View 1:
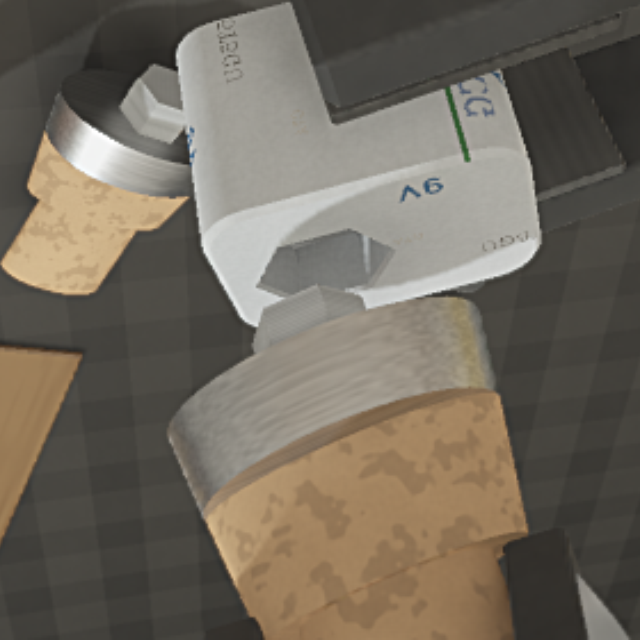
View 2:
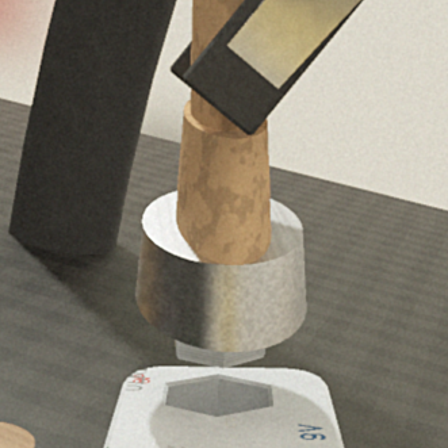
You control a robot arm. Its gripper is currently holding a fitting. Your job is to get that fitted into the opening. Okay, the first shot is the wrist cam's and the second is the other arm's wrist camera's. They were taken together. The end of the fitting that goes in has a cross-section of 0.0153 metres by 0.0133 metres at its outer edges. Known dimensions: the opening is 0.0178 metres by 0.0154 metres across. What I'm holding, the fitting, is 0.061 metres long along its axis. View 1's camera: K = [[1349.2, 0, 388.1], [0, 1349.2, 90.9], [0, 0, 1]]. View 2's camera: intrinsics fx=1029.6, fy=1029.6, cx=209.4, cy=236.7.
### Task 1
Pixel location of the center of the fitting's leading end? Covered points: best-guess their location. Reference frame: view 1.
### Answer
[305, 316]
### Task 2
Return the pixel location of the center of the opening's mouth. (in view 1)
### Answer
[326, 268]
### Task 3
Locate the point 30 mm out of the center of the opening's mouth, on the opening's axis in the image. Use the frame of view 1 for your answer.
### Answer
[370, 489]
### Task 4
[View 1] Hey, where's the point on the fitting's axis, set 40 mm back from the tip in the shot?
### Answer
[406, 623]
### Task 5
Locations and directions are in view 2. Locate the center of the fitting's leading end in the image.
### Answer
[218, 348]
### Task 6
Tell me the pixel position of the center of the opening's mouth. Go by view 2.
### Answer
[217, 394]
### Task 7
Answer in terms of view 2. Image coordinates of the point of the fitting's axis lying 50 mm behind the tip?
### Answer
[227, 15]
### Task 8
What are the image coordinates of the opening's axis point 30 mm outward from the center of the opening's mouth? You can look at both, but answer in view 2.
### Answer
[220, 196]
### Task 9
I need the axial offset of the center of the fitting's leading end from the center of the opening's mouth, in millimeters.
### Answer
6.0 mm
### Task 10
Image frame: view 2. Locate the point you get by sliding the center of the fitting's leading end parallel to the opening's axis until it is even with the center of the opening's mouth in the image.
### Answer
[218, 385]
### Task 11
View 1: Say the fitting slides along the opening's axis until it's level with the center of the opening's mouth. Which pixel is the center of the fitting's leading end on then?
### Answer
[298, 275]
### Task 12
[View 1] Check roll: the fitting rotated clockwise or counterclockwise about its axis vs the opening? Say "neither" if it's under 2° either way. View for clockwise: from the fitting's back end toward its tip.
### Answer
counterclockwise
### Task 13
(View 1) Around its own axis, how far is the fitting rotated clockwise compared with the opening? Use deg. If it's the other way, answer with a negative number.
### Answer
-6
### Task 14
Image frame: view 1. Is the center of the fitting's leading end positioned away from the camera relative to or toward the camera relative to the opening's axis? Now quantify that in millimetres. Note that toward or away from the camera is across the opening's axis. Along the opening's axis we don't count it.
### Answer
away, 0.4 mm
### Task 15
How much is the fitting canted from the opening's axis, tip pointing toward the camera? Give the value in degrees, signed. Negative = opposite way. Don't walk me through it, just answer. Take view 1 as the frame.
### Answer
-1
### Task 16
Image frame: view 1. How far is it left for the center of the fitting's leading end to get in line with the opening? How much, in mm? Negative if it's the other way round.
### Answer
-3.7
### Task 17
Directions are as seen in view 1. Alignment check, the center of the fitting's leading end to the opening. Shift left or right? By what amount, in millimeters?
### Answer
right, 3.7 mm
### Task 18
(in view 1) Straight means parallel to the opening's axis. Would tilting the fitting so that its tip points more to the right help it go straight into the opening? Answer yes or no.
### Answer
yes
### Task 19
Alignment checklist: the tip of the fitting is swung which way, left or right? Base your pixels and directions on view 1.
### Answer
left
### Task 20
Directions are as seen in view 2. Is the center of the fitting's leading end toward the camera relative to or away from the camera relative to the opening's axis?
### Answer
away
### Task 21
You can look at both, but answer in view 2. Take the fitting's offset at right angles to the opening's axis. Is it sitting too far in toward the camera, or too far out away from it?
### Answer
Too far out away from it
